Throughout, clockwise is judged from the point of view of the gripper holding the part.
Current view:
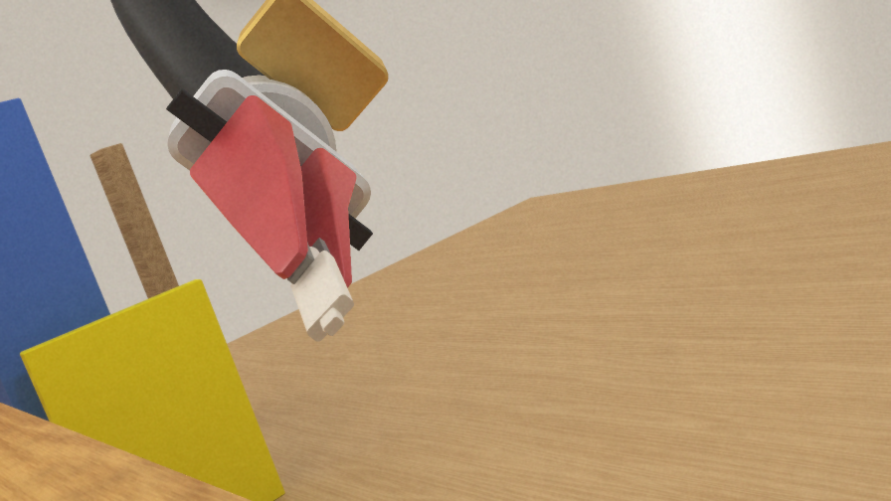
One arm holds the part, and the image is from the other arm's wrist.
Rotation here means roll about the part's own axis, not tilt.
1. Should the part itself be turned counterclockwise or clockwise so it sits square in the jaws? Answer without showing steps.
Clockwise
